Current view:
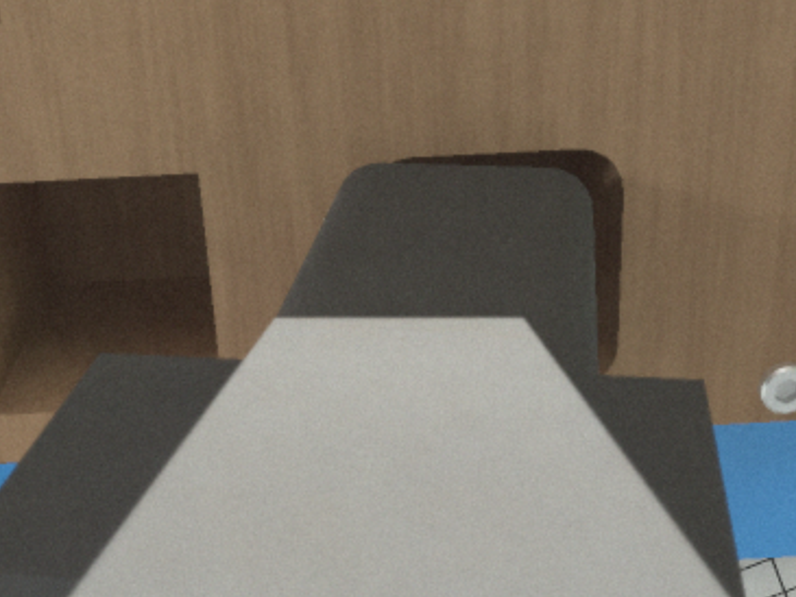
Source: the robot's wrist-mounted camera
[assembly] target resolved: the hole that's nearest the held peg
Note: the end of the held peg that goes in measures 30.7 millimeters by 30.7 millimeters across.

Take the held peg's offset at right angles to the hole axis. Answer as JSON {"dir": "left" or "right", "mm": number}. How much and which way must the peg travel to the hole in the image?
{"dir": "right", "mm": 4.3}
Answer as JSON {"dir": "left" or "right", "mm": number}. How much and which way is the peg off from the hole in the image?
{"dir": "left", "mm": 4.3}
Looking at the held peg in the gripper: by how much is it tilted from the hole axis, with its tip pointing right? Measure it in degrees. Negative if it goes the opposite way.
8
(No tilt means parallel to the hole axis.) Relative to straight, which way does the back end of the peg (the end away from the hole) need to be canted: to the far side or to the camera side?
Far side
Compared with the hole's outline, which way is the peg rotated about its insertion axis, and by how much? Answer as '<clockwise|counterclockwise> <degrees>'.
clockwise 2
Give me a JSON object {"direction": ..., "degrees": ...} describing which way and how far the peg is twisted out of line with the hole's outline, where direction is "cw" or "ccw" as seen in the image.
{"direction": "cw", "degrees": 2}
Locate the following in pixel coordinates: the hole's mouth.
(495, 277)
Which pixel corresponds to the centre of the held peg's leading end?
(461, 288)
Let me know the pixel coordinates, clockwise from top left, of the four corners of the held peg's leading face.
(335, 161), (596, 169), (580, 407), (340, 396)
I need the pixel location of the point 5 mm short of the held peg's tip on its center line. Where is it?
(458, 303)
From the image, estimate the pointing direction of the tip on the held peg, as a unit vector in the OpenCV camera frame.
[0.11, -0.48, 0.87]
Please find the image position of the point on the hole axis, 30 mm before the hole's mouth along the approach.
(523, 376)
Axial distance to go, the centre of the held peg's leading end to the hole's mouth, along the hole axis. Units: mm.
2.4 mm
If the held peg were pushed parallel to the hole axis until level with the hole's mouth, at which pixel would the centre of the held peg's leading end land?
(460, 281)
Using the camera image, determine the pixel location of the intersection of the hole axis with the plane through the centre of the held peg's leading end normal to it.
(497, 284)
